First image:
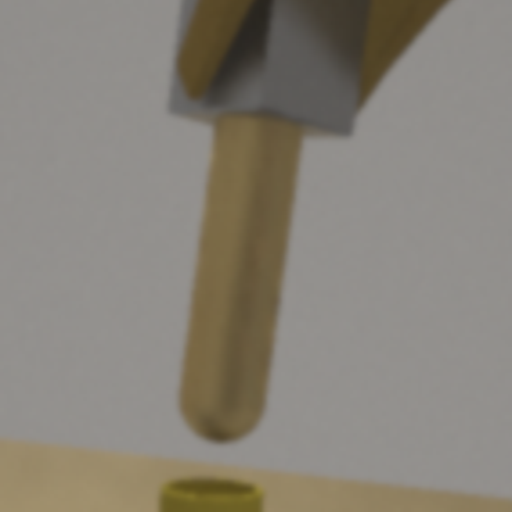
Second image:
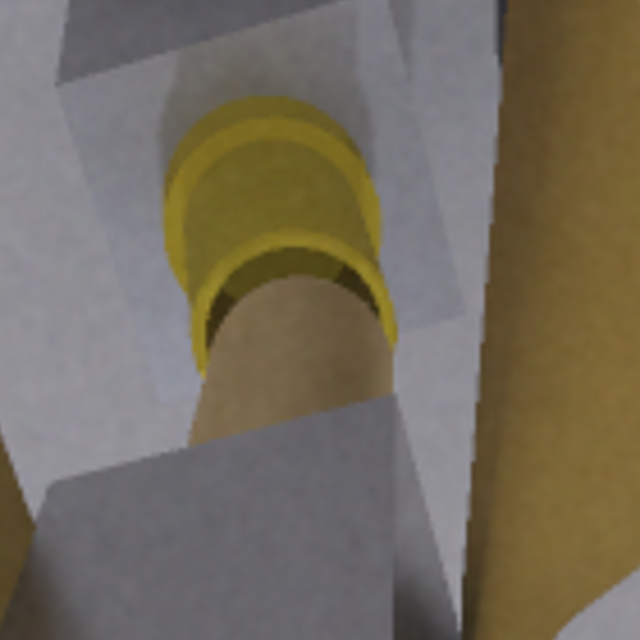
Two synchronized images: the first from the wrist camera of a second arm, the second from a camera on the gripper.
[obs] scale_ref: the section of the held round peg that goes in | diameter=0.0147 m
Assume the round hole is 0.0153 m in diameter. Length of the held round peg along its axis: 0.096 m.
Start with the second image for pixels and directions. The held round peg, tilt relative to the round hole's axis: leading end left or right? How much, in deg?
Right, 6°

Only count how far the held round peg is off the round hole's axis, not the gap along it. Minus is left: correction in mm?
-0.7 mm

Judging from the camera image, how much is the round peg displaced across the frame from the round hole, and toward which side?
0.7 mm toward the right

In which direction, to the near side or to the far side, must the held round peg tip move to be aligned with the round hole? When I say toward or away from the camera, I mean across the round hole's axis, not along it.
Far side

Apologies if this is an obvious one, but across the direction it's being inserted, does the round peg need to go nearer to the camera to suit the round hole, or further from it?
further

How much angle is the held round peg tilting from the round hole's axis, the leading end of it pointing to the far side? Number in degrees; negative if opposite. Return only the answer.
1
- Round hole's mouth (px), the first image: [212, 487]
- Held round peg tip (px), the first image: [216, 442]
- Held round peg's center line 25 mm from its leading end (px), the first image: [236, 294]
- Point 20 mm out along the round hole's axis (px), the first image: [217, 370]
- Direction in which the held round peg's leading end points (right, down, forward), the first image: [-0.13, 0.99, 0.10]
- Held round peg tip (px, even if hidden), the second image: [305, 345]
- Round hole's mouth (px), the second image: [294, 336]
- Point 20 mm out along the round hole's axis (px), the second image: [309, 412]
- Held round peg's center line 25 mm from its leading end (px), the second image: [292, 447]
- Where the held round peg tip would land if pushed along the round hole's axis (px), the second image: [299, 316]
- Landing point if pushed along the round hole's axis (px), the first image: [214, 489]

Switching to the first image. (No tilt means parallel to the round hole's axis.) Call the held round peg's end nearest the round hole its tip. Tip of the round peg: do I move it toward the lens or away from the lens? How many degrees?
Away from the lens, 2°

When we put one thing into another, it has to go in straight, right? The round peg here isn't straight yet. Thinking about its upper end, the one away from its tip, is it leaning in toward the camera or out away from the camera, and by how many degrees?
Out away from the camera, 2 degrees.

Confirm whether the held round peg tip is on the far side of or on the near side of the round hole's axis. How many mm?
Near side, 1.7 mm

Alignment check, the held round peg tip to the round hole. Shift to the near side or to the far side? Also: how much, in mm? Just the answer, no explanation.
Far side, 1.7 mm

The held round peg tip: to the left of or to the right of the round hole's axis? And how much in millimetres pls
Right, 0.4 mm
